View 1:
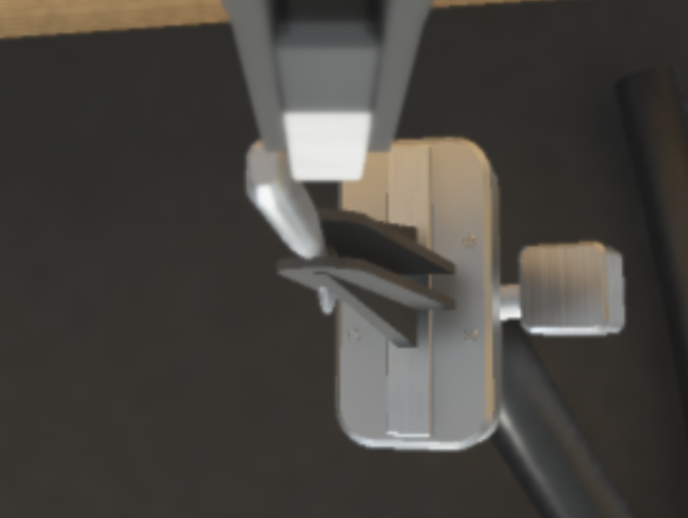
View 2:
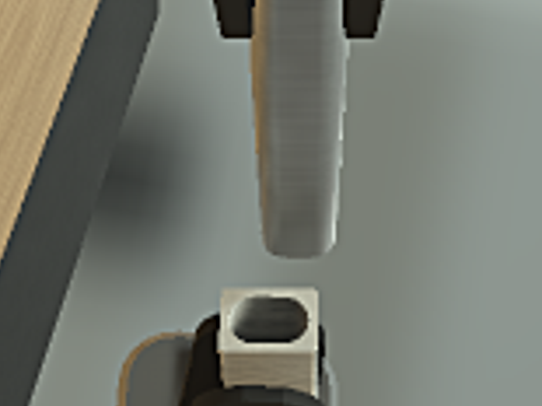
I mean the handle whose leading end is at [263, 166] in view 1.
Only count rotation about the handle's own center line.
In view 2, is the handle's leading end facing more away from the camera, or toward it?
away
